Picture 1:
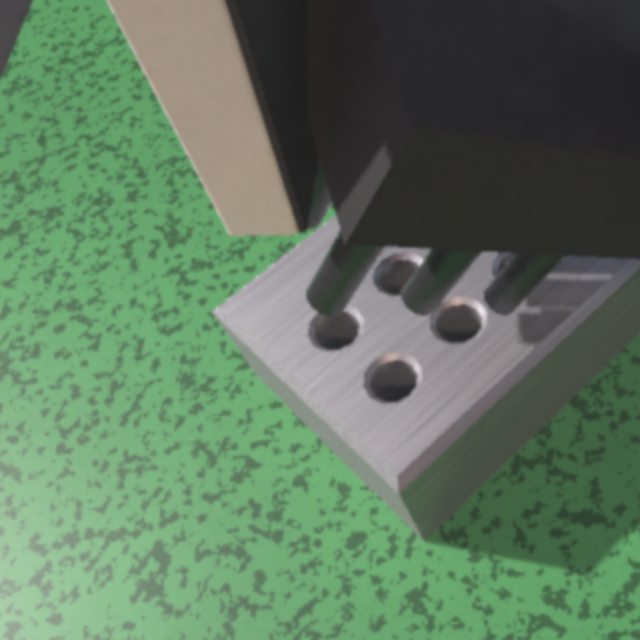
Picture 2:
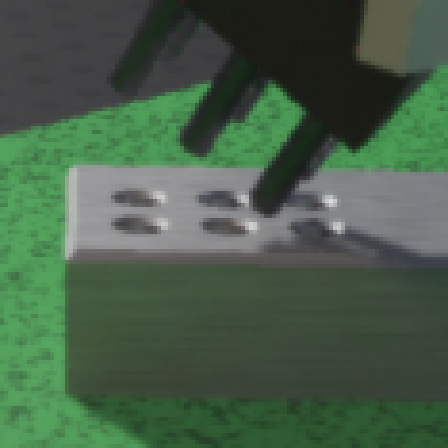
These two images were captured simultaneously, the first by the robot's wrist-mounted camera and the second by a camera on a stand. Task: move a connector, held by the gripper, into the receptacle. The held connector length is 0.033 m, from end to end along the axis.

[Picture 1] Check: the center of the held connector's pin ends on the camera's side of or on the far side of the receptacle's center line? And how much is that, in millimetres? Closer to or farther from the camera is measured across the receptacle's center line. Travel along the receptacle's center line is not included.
camera's side, 2.3 mm
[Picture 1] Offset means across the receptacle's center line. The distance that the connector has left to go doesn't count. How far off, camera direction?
2.3 mm too close to the camera.
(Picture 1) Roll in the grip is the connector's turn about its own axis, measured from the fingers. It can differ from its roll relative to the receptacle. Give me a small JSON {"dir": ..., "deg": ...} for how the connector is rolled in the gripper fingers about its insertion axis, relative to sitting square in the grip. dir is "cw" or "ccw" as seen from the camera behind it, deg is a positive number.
{"dir": "ccw", "deg": 20}
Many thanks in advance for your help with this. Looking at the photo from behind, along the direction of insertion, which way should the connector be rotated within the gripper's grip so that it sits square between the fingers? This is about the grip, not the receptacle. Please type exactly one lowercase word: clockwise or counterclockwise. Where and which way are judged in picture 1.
clockwise
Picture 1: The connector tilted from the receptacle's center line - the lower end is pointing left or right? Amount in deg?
left, 34°
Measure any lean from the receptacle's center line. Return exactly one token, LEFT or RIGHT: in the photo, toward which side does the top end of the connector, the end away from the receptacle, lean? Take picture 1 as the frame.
RIGHT
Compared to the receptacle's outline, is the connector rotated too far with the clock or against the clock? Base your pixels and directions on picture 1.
with
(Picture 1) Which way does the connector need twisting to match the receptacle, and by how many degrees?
Counterclockwise, 25°
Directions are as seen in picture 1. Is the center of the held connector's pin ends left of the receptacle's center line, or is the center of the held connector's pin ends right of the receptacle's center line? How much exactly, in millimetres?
left, 1.5 mm
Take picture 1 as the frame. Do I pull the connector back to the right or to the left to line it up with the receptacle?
right
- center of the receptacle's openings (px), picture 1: [428, 296]
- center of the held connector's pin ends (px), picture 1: [405, 258]
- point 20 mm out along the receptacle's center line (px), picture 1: [399, 196]
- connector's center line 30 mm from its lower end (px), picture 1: [532, 76]
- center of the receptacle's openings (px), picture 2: [226, 212]
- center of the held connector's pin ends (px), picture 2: [212, 127]
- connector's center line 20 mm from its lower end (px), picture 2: [288, 11]
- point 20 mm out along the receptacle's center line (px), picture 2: [232, 61]
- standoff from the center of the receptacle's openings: 11.8 mm
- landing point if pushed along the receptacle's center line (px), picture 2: [209, 215]
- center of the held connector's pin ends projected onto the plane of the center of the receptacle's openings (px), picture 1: [422, 312]
